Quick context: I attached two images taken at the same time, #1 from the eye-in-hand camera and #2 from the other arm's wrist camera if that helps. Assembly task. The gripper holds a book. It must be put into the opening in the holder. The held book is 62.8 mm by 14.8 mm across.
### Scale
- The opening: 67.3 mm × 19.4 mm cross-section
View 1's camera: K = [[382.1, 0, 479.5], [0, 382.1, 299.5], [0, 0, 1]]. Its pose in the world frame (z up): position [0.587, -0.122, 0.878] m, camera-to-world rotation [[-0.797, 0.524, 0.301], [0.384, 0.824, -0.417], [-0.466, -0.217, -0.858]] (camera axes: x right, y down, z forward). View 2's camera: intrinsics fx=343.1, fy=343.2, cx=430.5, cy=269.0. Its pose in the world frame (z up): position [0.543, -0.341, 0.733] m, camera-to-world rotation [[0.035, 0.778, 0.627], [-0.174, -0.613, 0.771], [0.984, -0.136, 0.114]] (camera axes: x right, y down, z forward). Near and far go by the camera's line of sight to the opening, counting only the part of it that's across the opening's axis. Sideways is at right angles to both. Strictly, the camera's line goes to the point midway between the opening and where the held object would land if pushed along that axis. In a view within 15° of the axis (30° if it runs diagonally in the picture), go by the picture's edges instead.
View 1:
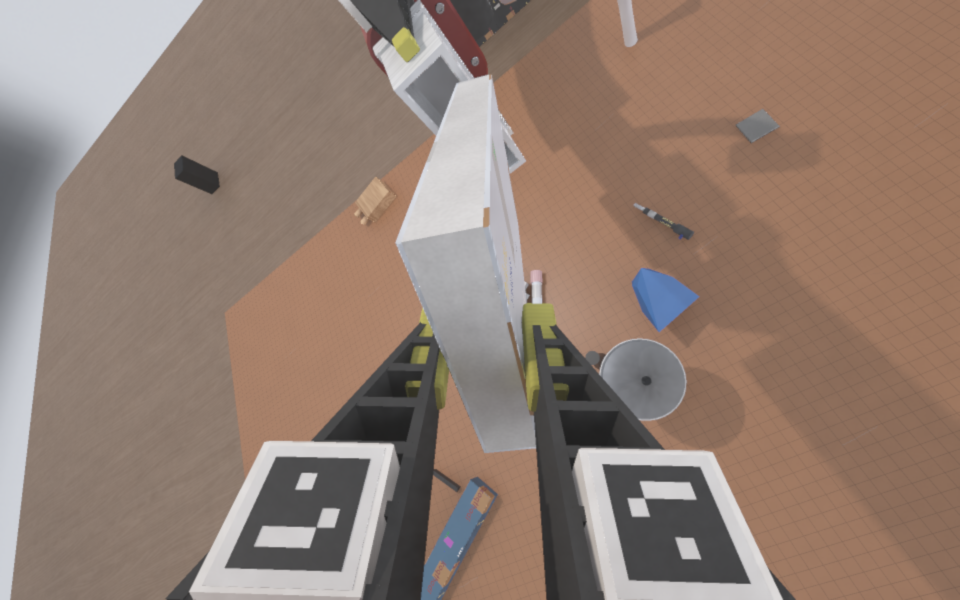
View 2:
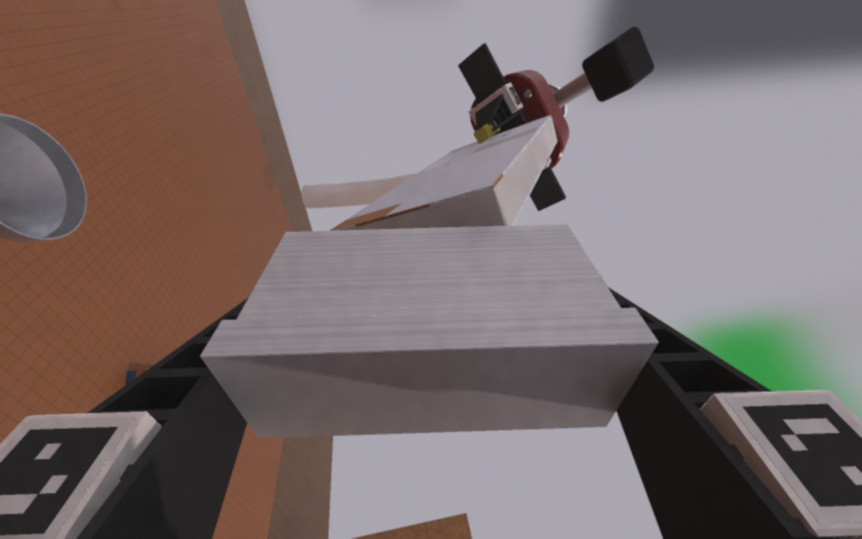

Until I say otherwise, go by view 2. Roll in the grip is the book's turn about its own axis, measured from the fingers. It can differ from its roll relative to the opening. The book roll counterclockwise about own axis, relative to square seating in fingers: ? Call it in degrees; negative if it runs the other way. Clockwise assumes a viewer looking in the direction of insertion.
13
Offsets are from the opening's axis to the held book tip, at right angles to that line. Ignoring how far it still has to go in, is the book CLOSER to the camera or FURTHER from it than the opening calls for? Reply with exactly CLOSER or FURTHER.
CLOSER
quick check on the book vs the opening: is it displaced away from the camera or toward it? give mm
toward the camera, 2 mm
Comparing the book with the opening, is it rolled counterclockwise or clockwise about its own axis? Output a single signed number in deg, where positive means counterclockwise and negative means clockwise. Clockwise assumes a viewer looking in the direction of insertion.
-24
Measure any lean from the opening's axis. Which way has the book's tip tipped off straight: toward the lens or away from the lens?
Toward the lens, by 5°.
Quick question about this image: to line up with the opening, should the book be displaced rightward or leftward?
It should be displaced rightward.
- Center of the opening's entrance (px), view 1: [469, 130]
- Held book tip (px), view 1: [489, 154]
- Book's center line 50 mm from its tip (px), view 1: [488, 200]
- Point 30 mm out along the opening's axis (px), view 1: [489, 168]
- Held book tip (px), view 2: [405, 234]
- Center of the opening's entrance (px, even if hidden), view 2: [428, 266]
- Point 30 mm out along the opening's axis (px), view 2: [426, 214]
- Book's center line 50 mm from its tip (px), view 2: [457, 186]
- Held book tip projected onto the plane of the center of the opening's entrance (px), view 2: [403, 261]
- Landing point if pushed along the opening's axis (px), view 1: [480, 137]
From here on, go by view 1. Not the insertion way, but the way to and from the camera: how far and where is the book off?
6 mm too far from the camera
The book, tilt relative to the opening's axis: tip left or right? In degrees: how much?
Right, 10°
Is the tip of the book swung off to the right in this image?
Yes.
